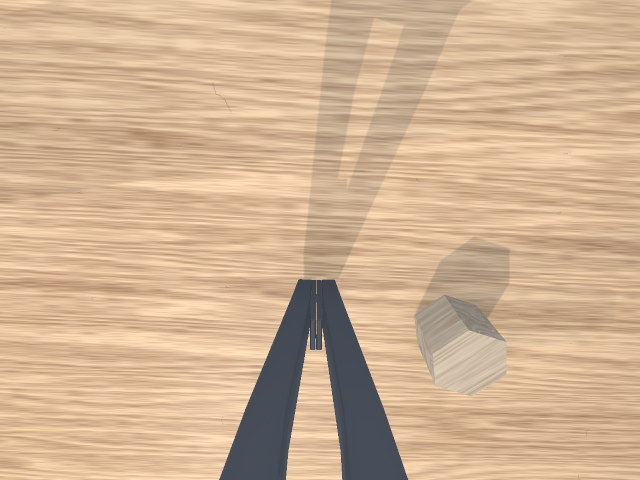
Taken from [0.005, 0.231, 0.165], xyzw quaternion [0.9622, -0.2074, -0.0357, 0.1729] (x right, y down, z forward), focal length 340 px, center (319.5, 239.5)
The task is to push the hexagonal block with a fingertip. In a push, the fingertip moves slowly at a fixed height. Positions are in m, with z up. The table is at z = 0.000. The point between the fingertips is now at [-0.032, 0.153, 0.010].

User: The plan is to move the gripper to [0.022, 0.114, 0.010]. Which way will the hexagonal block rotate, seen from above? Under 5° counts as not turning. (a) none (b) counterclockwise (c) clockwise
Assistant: c
